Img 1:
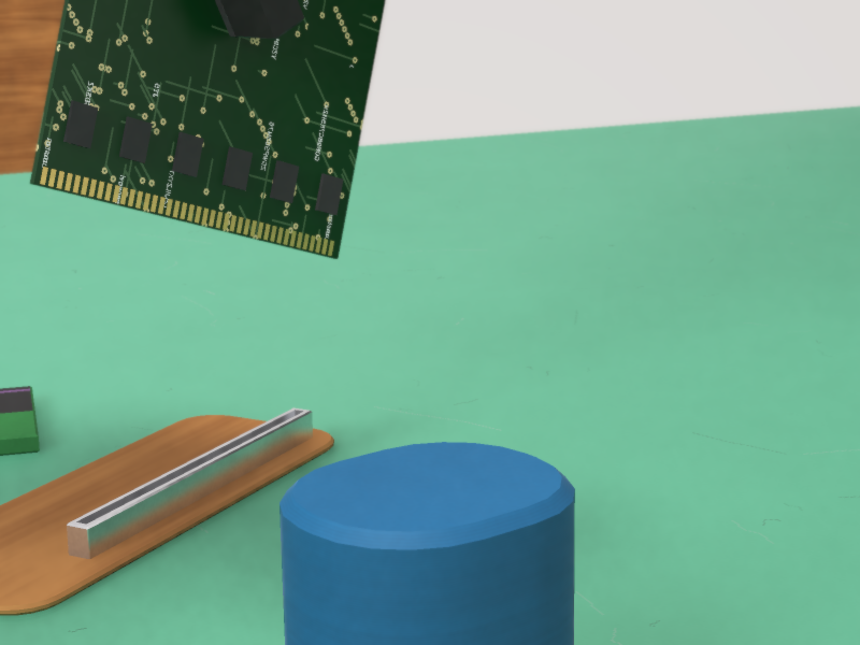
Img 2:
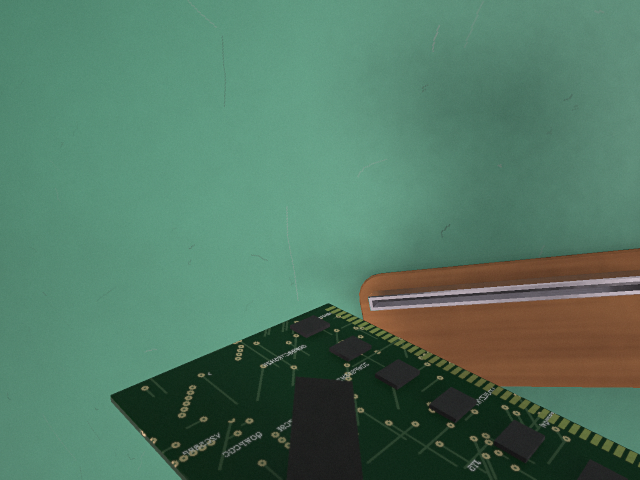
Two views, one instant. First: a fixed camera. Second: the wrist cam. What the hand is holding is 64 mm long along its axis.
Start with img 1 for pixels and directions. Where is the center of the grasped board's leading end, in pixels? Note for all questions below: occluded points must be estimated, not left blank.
x=195, y=224
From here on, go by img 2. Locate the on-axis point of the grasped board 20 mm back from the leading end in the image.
x=410, y=406
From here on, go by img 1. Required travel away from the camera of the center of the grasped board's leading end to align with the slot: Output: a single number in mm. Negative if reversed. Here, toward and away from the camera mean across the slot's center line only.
-2
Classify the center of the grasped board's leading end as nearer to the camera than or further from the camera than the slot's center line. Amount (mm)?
2 mm further
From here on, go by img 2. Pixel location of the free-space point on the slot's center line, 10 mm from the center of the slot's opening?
x=490, y=305
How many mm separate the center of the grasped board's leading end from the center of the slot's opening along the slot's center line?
54 mm
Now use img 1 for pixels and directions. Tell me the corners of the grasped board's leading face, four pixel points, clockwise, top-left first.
x=37, y=185, x=42, y=186, x=331, y=257, x=327, y=257
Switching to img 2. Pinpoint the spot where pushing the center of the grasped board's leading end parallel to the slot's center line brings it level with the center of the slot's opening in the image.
x=485, y=296
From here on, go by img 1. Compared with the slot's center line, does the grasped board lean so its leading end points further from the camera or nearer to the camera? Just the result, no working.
nearer
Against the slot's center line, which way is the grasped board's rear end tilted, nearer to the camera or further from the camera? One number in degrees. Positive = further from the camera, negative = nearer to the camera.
15.1
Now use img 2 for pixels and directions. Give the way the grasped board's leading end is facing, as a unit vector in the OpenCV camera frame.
[0.70, -0.20, 0.69]
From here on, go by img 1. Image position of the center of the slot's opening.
x=200, y=461
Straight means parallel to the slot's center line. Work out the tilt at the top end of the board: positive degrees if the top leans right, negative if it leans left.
+13.4°
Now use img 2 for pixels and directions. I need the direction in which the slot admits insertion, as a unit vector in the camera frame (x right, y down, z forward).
[0.41, -0.22, 0.89]
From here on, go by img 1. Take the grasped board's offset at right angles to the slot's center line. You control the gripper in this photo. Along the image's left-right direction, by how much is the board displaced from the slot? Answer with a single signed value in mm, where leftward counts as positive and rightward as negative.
-2 mm
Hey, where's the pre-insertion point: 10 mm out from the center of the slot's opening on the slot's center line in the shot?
x=198, y=419
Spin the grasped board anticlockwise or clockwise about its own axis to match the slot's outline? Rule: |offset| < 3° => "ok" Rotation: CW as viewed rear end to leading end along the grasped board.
anticlockwise
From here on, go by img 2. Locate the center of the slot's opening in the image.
x=493, y=295
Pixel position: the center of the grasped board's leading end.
x=459, y=369
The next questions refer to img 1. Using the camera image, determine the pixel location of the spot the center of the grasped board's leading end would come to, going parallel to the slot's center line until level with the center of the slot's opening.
x=207, y=457
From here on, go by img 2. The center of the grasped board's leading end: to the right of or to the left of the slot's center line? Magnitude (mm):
2 mm left
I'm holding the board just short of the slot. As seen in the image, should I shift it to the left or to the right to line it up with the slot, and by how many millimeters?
To the right, 2 mm
